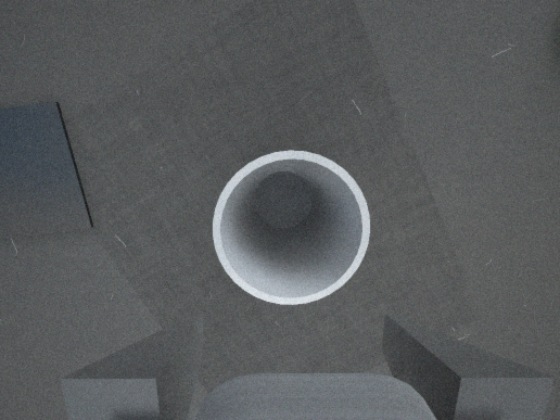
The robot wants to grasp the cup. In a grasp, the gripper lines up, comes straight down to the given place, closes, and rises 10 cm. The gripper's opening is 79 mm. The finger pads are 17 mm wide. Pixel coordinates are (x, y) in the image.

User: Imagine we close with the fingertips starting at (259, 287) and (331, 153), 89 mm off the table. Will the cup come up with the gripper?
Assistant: Yes.
